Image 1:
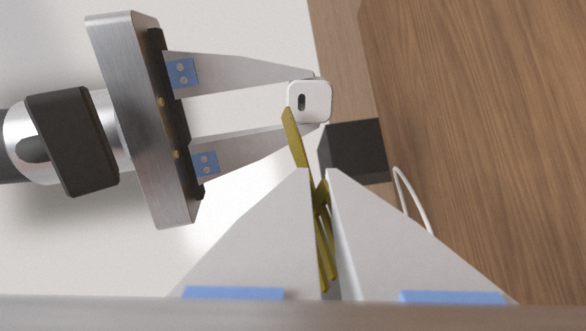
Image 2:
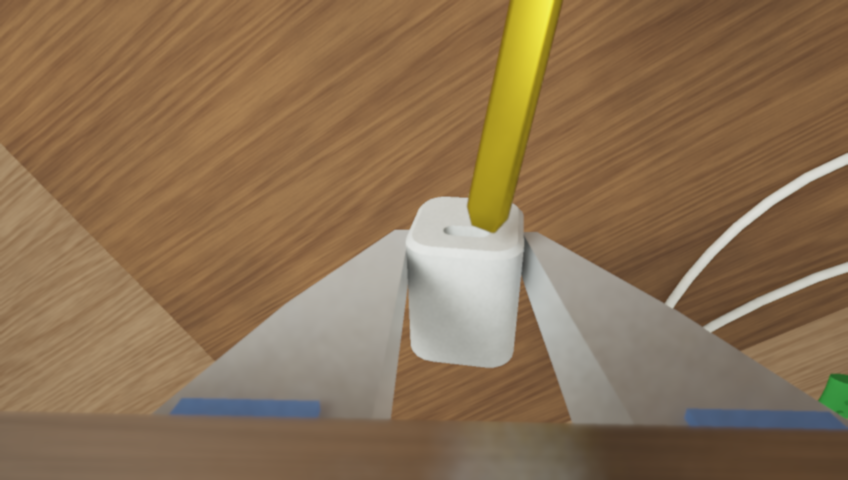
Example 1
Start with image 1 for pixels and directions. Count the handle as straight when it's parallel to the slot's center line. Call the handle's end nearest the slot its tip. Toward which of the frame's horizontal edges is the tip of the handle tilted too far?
Toward the top edge
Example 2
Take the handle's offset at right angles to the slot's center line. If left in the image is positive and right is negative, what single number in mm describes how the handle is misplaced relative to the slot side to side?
+11 mm
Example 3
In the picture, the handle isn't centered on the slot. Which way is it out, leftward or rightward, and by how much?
Leftward, 11 mm
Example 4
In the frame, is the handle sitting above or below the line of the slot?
Below
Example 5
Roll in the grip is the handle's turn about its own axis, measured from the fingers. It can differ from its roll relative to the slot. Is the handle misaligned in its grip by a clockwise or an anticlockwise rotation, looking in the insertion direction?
Clockwise
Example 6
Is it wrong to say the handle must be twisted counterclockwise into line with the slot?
No
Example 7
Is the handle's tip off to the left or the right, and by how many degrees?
The left, 9°
